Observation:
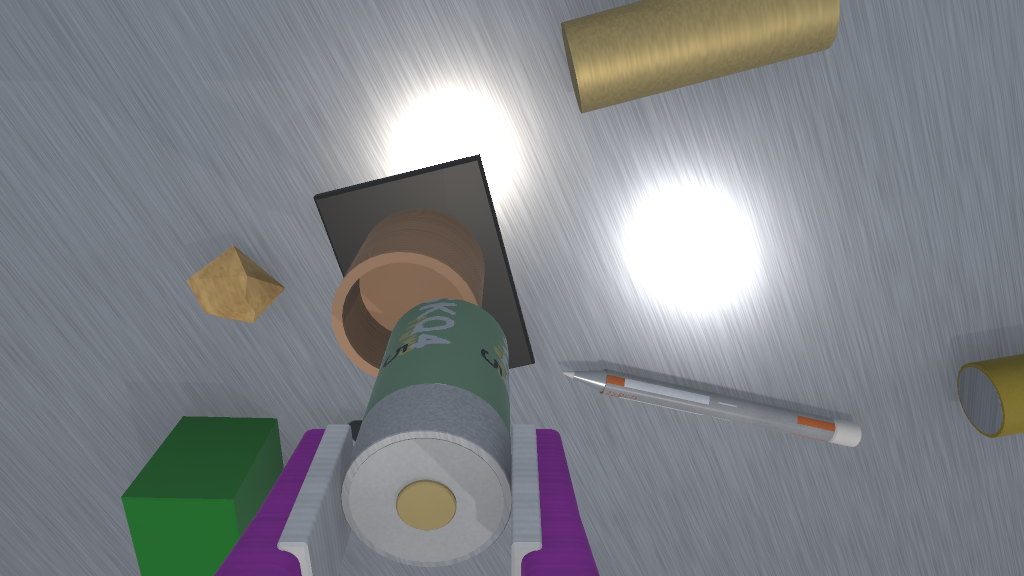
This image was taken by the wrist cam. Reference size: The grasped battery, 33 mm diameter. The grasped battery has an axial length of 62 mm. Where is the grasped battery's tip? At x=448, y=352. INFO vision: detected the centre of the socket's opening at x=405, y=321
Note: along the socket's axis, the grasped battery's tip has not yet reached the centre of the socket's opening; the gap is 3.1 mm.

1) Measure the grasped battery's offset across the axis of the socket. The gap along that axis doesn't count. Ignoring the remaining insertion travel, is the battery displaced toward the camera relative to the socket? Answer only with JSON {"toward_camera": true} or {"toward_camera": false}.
{"toward_camera": false}

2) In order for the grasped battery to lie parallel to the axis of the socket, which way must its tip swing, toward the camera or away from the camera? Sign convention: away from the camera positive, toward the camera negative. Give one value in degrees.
-1.2

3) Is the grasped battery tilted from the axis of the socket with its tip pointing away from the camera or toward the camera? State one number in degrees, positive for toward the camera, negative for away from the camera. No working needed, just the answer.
-1.2
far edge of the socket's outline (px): x=394, y=374
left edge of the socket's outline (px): x=343, y=307
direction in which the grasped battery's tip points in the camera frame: [-0.02, -0.38, 0.92]
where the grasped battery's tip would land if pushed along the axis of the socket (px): x=449, y=347
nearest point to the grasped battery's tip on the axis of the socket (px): x=404, y=326
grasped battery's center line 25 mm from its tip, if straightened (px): x=440, y=403
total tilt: 1.2 degrees
